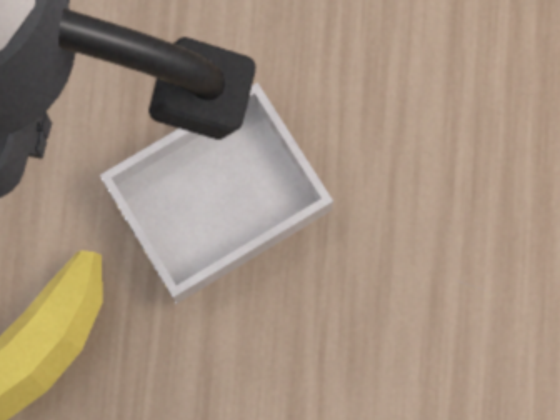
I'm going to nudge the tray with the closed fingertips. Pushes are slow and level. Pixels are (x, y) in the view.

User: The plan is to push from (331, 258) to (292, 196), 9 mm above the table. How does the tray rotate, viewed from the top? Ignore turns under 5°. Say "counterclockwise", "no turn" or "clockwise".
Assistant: counterclockwise
